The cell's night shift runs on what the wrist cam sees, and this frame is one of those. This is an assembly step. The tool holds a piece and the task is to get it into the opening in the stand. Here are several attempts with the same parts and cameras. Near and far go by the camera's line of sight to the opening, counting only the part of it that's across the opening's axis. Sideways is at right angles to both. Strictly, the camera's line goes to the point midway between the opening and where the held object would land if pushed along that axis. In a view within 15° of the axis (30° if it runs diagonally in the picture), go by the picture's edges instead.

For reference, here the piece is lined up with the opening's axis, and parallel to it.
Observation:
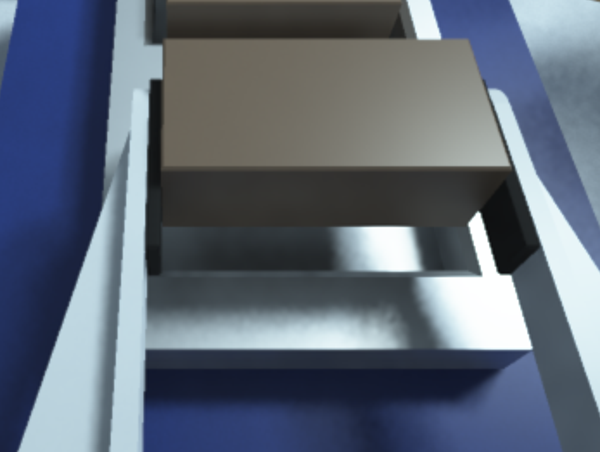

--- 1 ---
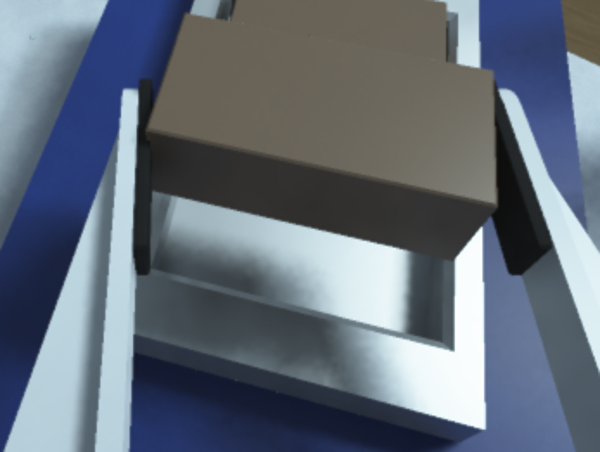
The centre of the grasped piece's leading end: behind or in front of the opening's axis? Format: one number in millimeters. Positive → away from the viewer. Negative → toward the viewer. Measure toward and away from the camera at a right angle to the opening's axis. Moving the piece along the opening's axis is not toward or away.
0.1
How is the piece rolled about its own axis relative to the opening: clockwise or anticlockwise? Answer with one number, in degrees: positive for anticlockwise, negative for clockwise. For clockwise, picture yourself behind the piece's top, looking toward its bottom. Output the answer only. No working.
0

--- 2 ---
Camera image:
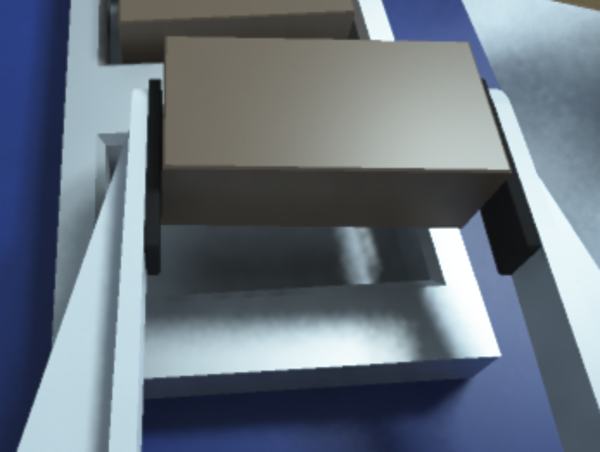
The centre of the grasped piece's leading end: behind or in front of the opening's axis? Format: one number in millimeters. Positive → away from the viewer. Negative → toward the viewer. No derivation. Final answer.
6.1
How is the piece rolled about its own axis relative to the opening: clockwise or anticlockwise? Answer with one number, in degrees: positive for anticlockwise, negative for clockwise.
-3

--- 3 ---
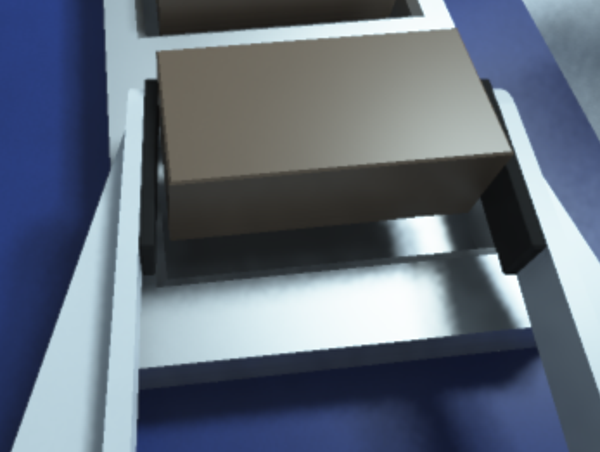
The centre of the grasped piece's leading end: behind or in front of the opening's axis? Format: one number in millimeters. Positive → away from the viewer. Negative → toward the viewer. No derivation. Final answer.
0.9
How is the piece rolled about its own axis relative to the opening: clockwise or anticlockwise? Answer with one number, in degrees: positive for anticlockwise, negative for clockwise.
0

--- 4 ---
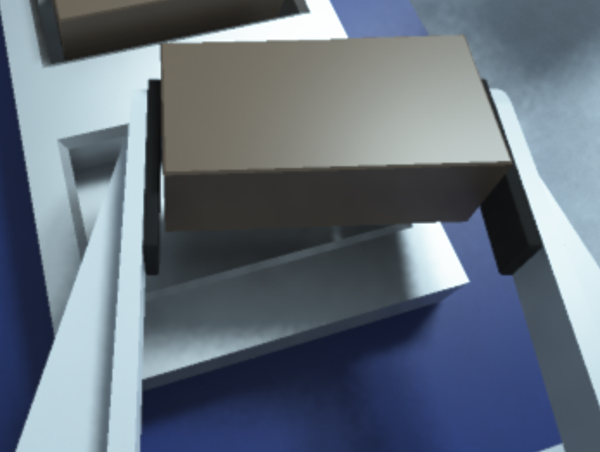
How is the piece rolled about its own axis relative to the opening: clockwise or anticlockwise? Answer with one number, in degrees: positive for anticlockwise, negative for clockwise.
-14

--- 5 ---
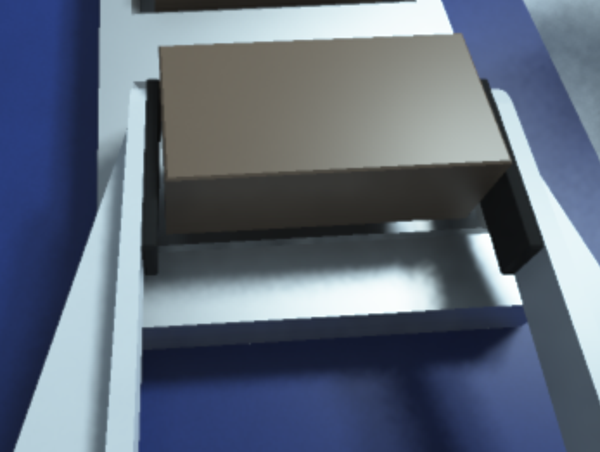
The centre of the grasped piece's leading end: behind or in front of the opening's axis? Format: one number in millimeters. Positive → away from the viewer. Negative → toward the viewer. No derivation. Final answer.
-2.4
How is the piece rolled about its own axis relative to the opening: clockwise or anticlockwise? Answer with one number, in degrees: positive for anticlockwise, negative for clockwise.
0
